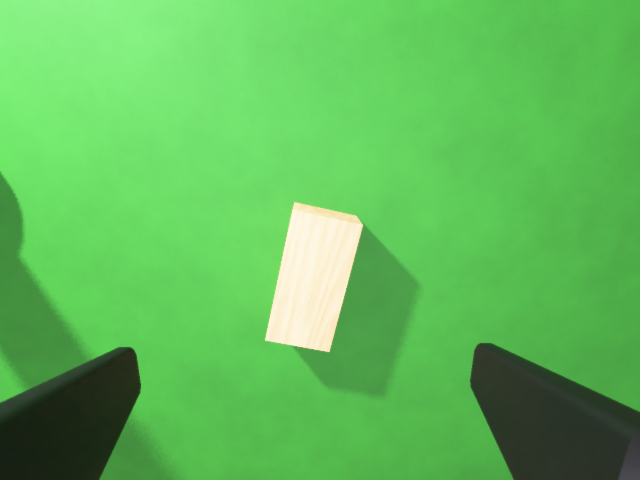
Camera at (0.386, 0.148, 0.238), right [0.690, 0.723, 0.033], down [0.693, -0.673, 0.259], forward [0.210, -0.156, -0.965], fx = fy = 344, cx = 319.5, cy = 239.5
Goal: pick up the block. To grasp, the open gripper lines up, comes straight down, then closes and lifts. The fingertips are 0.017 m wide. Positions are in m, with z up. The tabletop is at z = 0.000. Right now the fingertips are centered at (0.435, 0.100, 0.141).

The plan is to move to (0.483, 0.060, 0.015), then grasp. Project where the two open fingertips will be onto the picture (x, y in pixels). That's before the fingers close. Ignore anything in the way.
(239, 334) and (388, 333)

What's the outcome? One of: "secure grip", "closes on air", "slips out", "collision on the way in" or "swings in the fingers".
secure grip
